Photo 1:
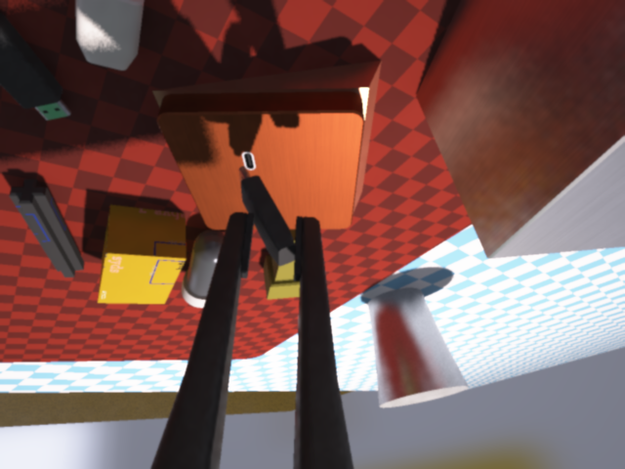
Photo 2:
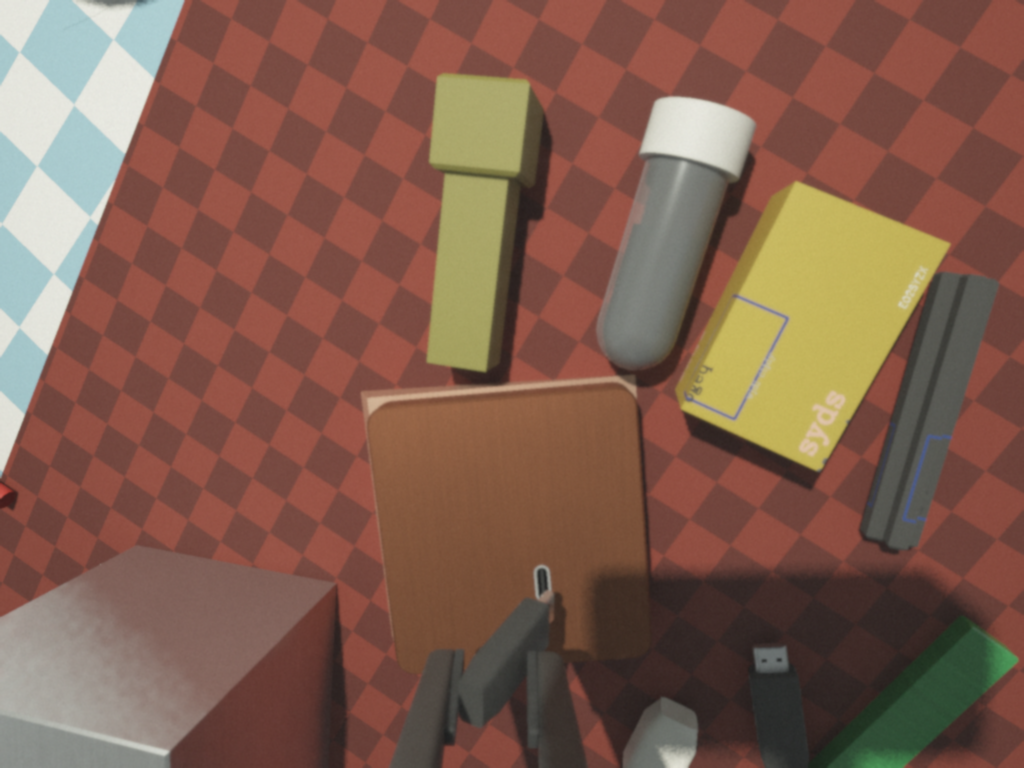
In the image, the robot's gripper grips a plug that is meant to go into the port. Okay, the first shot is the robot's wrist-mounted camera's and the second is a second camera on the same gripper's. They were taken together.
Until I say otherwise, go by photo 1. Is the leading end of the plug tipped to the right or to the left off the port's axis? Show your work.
Leading end at (242, 174)
30 mm back along its center line: (278, 239)
If it were straight, that would be at (233, 251)
The difference has a component of 42.4 px to the right
At about 3.28 px/mm, that's 42.4 / 3.28 = 12.9 mm
Its tail end leans asin(12.9 / 30) = 25° that way, so its leading end points to the left
=> left
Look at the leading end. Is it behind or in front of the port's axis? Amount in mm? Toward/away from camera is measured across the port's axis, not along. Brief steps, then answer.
Photo 1: leading end at (242, 174), port at (249, 161)
Photo 2: leading end at (549, 605), port at (542, 583)
Let g be the gap along the axis, d the offset away from photo 1's camera, and s the offset to the right in photo 1
s ≈ -1.7 mm
In photo 1 it looks 4.7 mm out along the axis: 0.77 g + 0.64 d = 4.7
In photo 2 it looks 5.0 mm out along the axis: 0.44 g - 0.88 d - 0.18 s = 5.0
Solving: g = 7.4 mm, d = -1.6 mm
=> in front, 1.6 mm
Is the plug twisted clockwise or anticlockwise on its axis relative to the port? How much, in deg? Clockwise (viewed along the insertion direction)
clockwise, 7 degrees
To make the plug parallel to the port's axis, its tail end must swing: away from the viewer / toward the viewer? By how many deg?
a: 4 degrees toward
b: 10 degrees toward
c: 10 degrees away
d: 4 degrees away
c
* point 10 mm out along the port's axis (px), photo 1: (246, 183)
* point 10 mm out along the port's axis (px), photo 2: (543, 603)
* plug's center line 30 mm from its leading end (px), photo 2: (487, 683)
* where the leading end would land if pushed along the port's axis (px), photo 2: (548, 590)
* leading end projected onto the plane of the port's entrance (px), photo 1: (244, 157)
